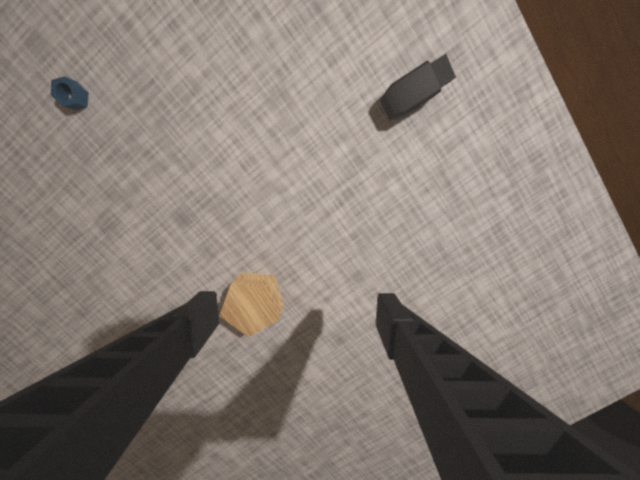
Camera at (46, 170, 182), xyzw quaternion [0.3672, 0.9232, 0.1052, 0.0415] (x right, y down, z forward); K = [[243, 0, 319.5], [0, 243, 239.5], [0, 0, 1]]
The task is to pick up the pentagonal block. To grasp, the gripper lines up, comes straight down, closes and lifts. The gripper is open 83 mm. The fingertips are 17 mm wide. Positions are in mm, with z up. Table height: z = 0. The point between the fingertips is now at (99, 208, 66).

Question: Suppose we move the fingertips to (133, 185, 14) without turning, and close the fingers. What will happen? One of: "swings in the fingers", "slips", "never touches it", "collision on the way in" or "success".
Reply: success

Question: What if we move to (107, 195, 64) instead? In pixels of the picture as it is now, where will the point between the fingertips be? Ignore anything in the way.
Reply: (269, 300)

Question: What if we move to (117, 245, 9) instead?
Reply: (319, 318)

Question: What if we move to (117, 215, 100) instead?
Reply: (269, 388)

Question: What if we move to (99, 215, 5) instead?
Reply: (309, 275)

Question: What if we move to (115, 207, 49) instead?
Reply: (279, 310)

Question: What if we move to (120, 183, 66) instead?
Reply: (235, 301)
